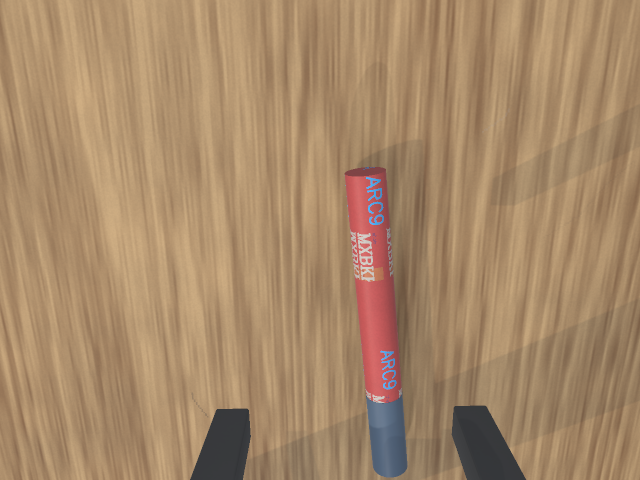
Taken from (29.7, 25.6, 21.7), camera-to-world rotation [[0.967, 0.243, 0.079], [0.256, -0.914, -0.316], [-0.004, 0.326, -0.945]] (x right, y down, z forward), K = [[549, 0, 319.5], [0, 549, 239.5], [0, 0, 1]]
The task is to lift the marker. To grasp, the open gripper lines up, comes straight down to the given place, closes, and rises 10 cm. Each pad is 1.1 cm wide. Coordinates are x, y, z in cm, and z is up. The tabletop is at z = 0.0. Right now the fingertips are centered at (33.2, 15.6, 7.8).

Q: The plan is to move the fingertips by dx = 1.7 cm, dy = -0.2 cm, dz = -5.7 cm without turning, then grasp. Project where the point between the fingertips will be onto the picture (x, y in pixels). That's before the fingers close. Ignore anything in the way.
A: (383, 345)

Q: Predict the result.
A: The fingers miss it, and close on air.

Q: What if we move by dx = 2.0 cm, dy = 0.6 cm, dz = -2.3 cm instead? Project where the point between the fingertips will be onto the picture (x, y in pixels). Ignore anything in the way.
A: (409, 376)

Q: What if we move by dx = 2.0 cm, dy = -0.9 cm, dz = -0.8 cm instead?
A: (401, 442)

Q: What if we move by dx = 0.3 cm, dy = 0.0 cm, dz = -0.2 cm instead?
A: (361, 420)

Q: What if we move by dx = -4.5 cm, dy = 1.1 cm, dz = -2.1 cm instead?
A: (221, 324)

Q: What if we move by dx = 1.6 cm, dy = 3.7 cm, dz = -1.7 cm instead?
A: (431, 302)

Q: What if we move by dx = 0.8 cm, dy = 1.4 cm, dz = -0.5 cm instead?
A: (387, 379)

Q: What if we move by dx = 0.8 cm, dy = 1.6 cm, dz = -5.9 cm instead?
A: (373, 298)
